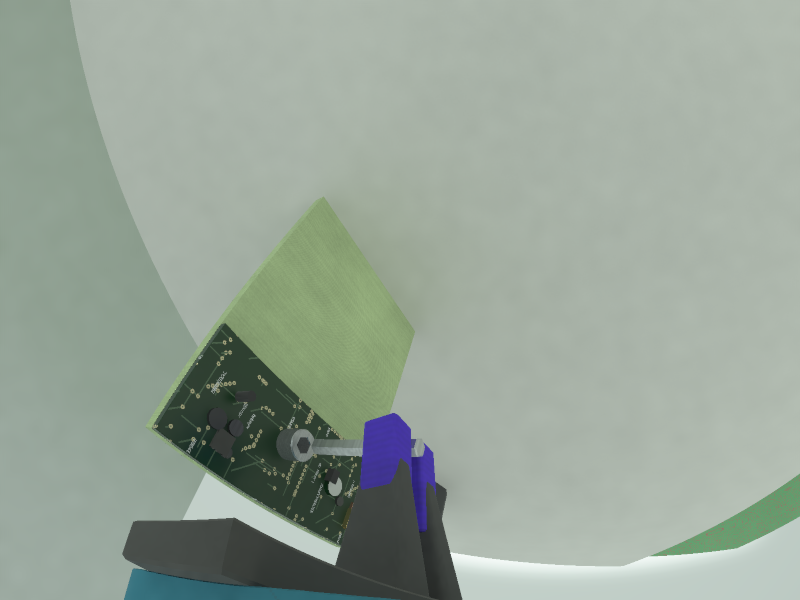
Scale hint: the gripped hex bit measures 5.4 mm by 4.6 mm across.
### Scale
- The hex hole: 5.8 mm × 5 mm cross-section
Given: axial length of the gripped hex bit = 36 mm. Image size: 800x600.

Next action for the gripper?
It's lined up and straight, so slide it straight in.
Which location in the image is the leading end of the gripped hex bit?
[316, 446]
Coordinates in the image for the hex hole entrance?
[304, 445]
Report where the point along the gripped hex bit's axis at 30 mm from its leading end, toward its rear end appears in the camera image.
[399, 448]
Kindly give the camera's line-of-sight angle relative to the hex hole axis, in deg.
43°
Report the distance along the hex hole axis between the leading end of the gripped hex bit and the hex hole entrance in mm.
5.7 mm
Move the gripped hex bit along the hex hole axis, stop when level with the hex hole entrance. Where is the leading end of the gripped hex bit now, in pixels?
[304, 445]
